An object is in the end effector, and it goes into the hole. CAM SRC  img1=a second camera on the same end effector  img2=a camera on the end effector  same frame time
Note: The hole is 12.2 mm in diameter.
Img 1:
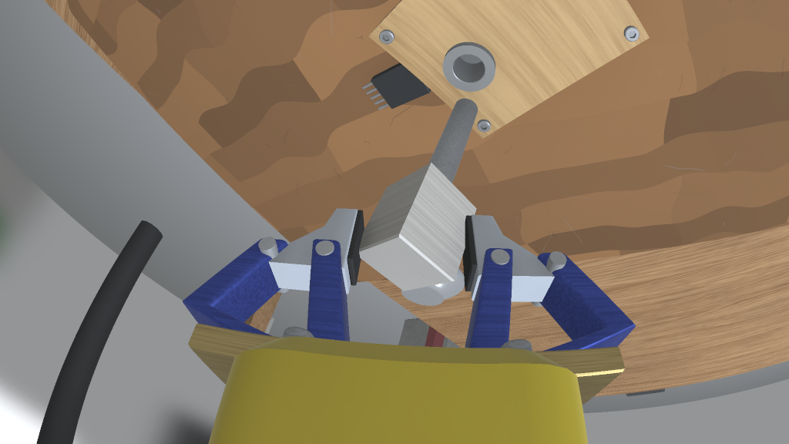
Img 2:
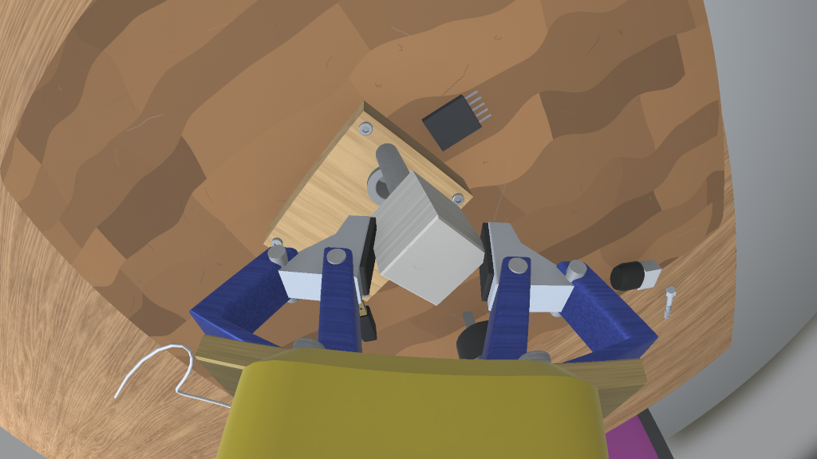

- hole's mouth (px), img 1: (468,69)
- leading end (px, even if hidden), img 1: (467,106)
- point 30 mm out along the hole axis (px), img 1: (460,111)
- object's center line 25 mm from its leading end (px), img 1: (452,142)
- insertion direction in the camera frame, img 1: [0.25, -0.77, 0.59]
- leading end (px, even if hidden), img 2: (386,152)
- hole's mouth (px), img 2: (389,187)
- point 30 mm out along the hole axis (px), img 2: (394,223)
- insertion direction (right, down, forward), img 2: [-0.11, -0.54, 0.83]
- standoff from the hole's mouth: 0.5 mm
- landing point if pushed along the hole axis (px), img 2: (386,152)
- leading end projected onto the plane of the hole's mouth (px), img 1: (467,106)
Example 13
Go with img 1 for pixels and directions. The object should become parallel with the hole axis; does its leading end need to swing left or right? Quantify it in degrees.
6° left
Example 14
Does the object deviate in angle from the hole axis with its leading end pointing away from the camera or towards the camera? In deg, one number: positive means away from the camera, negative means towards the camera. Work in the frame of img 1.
-1
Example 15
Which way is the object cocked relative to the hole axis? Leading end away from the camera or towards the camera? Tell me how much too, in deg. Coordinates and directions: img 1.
1° towards
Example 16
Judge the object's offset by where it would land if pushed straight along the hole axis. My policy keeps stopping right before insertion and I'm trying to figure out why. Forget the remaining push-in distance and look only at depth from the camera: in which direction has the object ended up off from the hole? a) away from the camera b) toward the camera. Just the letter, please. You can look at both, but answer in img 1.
a
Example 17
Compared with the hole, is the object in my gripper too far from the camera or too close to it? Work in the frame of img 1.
It's too far from the camera.
